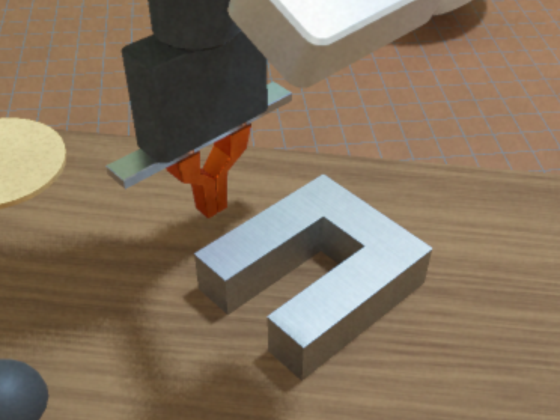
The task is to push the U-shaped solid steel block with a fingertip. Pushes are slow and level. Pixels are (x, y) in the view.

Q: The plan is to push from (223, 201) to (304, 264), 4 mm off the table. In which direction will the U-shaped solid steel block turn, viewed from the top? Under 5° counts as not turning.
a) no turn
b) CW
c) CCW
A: a

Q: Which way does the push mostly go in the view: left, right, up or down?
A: right
